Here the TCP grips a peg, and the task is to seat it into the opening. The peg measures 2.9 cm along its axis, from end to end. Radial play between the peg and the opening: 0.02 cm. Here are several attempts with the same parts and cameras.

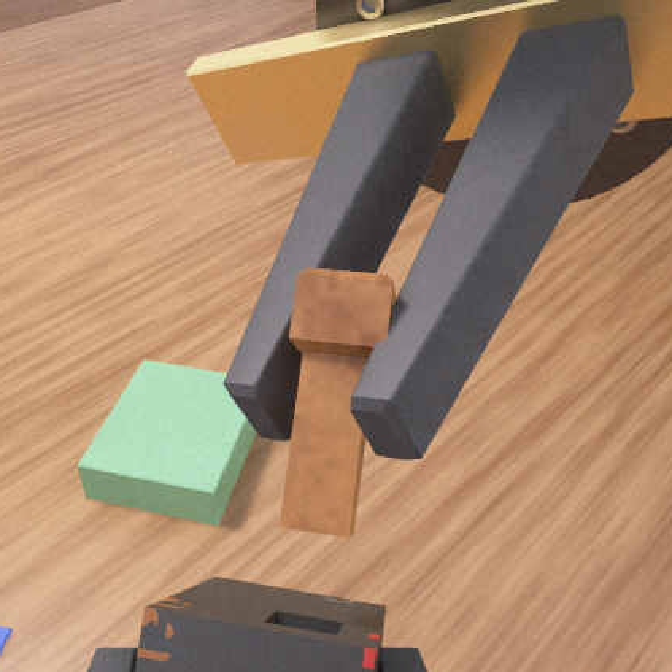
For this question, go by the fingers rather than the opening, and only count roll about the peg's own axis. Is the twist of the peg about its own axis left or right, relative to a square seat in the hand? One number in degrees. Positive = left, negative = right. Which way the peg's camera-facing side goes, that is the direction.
-24
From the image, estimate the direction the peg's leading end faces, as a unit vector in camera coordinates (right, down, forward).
[-0.14, 0.98, -0.11]

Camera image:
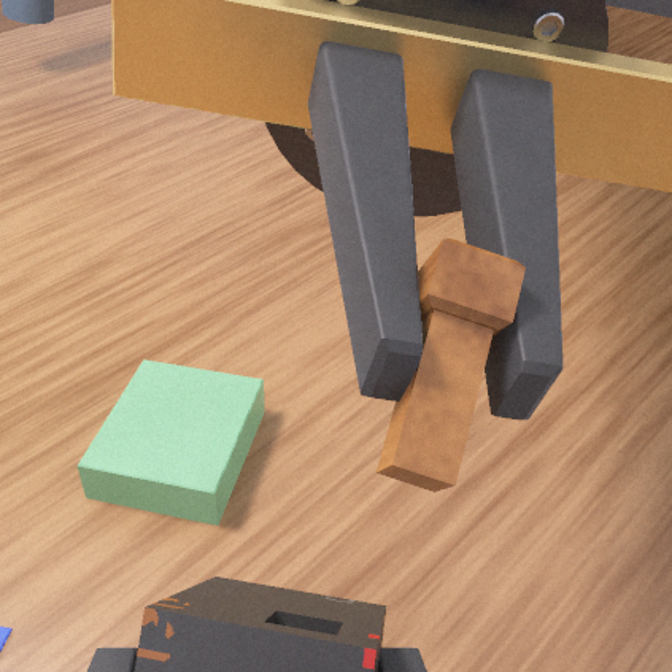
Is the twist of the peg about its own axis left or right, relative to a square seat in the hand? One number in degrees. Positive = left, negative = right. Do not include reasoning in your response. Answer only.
-1
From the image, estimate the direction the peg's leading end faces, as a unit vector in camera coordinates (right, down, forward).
[-0.30, 0.92, -0.26]

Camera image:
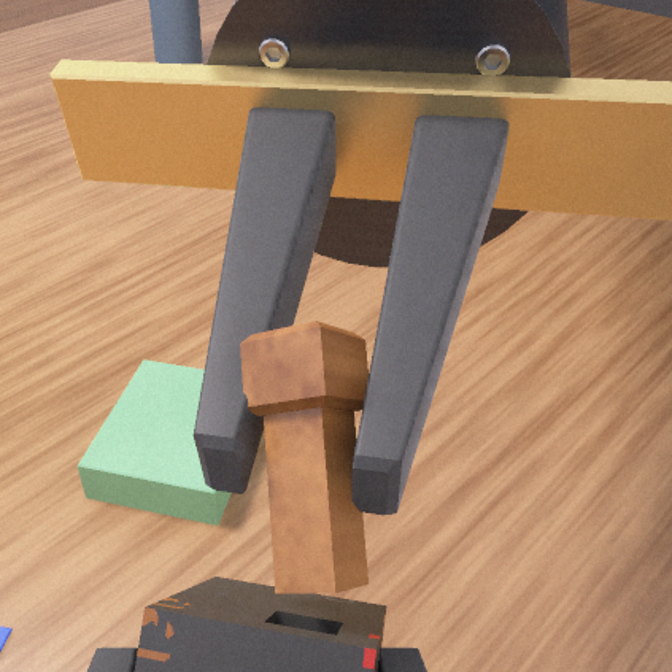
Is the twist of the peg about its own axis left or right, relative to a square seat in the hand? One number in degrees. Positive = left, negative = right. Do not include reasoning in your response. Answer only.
24
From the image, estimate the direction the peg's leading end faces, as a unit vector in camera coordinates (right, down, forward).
[0.07, 0.99, -0.15]

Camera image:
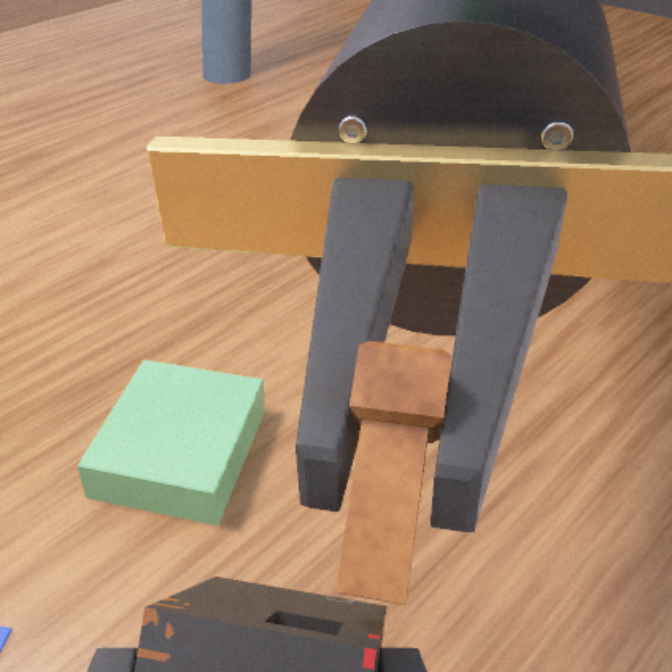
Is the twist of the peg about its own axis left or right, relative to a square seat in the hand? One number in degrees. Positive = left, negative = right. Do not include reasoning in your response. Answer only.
-2
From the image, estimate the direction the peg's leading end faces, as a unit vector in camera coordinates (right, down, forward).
[-0.18, 0.95, -0.26]

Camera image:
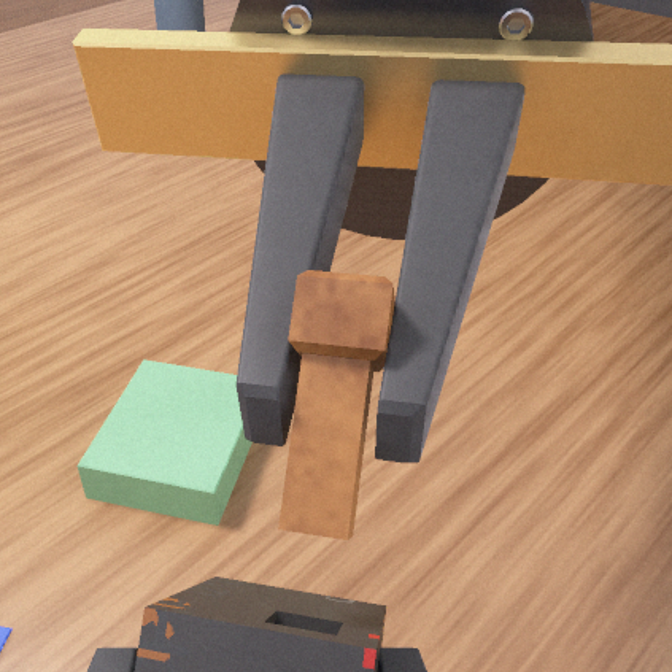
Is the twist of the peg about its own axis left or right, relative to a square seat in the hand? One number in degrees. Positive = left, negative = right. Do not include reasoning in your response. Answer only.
0
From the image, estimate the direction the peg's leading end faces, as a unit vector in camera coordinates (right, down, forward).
[-0.14, 0.98, -0.11]

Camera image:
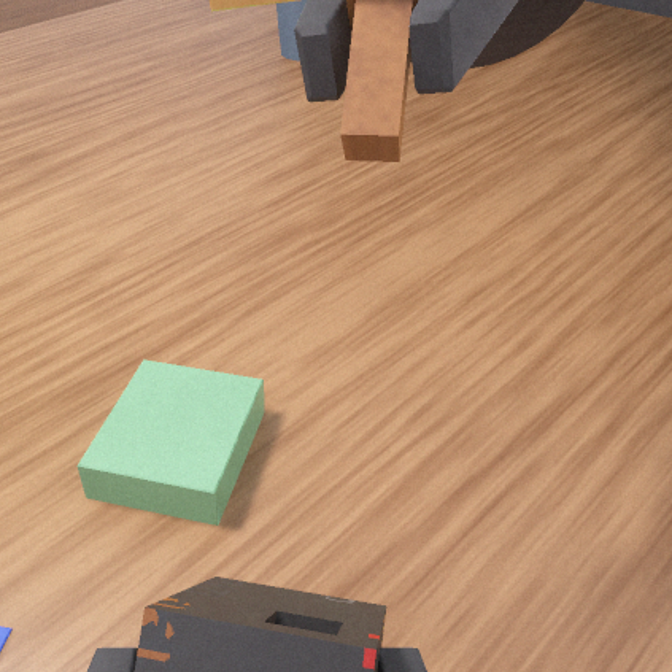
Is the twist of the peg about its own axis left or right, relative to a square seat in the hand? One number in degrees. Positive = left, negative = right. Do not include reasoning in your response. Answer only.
-11
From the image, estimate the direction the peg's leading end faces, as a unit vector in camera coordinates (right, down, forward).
[-0.12, 0.98, -0.15]

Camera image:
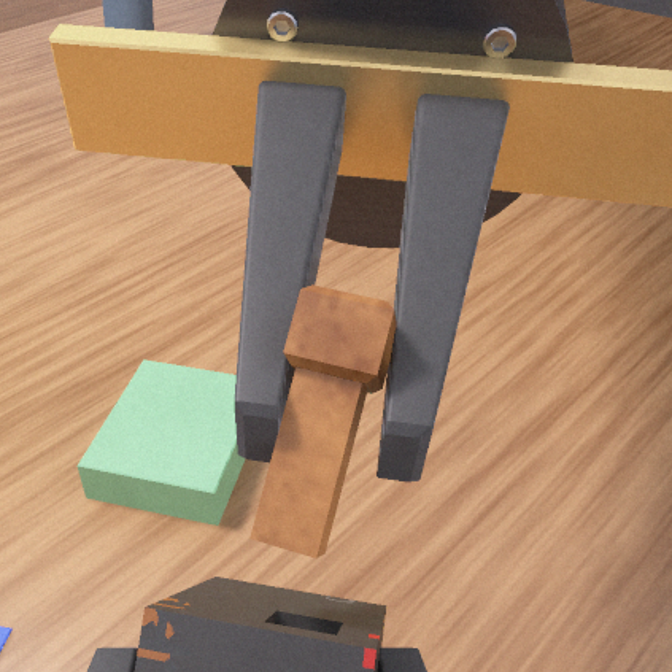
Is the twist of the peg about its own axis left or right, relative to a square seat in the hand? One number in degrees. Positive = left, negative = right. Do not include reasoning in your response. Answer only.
6
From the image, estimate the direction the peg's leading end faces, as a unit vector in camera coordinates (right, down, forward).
[-0.26, 0.96, -0.09]

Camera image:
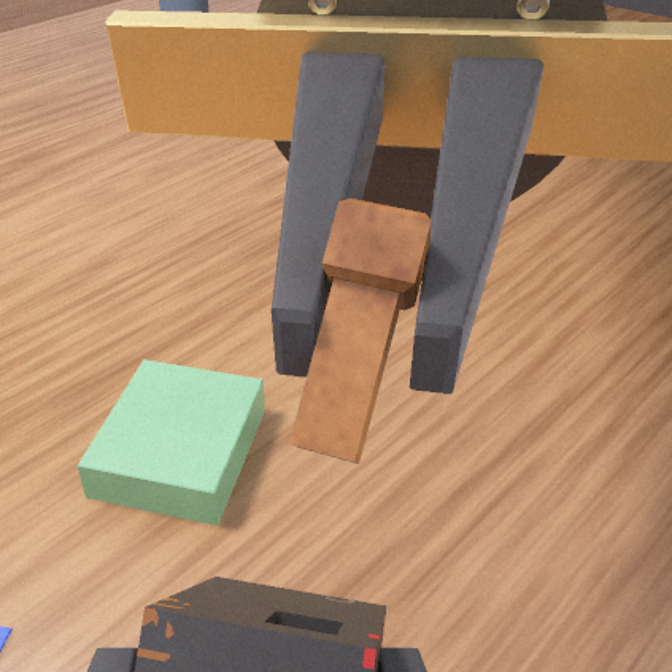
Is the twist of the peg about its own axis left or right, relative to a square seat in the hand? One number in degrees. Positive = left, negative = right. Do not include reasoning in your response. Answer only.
0
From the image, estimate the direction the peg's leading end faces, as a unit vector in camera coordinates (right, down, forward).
[-0.27, 0.96, -0.09]
